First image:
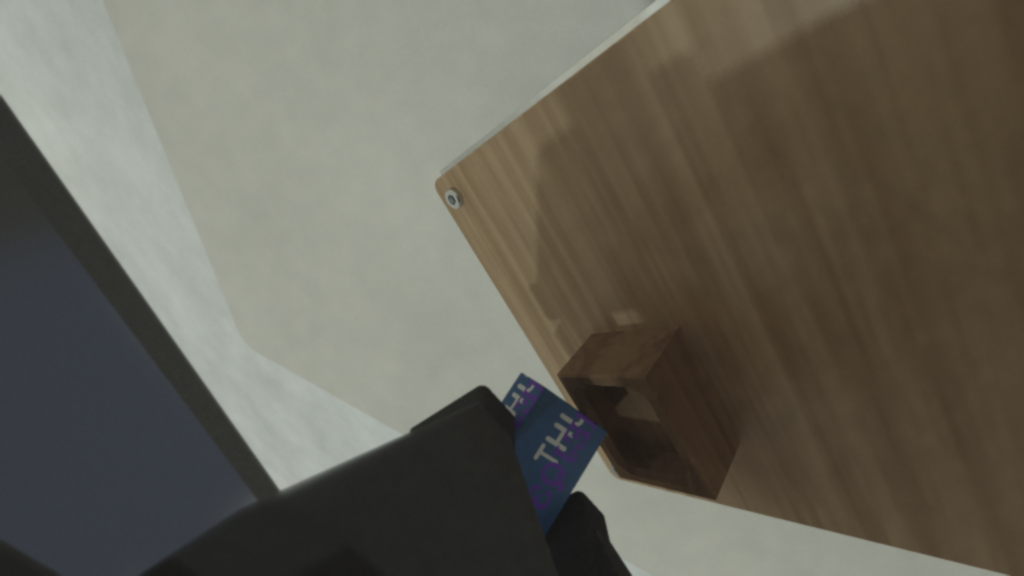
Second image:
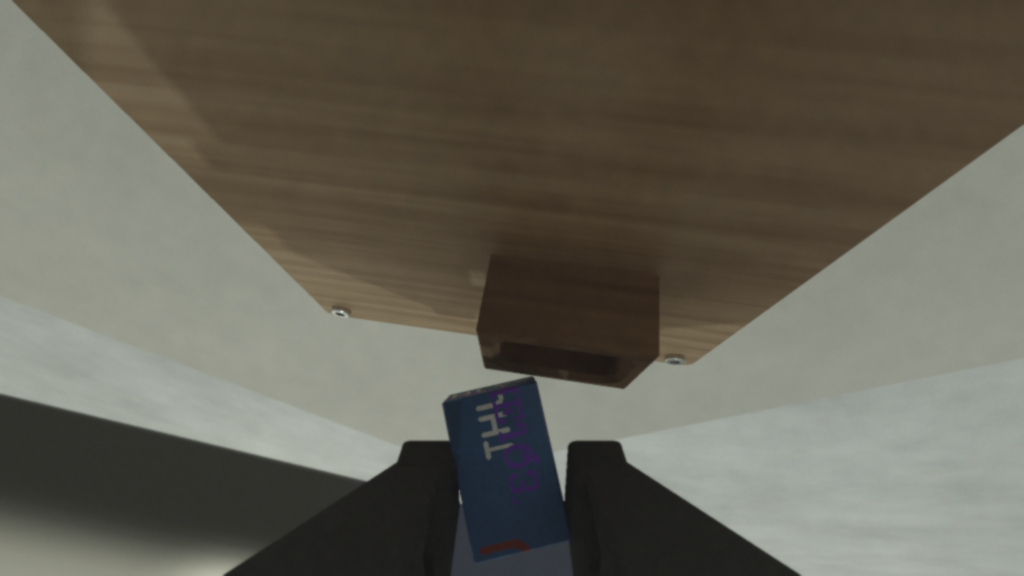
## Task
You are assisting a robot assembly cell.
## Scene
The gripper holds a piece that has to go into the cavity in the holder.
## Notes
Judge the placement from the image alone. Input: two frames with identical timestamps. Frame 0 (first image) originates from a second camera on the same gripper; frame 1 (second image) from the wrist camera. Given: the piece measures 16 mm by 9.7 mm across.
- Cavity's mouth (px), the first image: (630, 434)
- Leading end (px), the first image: (563, 401)
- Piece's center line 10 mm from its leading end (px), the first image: (532, 450)
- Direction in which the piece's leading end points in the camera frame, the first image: [0.56, -0.81, 0.17]
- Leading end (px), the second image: (490, 388)
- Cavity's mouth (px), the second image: (559, 364)
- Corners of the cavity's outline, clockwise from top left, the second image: (497, 342), (631, 361), (612, 383), (499, 366)
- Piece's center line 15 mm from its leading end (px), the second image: (508, 475)
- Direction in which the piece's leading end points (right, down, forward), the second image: [-0.22, -0.97, 0.10]
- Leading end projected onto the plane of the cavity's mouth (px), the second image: (494, 364)
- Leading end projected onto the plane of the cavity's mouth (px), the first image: (576, 385)
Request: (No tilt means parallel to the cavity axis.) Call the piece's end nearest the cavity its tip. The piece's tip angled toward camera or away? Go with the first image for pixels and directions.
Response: toward
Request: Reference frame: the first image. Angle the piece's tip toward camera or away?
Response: away
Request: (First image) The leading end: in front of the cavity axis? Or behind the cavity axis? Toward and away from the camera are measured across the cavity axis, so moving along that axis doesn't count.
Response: In front
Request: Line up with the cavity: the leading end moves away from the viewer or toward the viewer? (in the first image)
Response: Away
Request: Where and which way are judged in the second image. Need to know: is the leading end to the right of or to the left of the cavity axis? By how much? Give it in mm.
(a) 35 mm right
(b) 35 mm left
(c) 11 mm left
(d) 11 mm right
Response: c
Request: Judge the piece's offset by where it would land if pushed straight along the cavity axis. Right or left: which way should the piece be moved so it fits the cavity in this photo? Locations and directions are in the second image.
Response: right
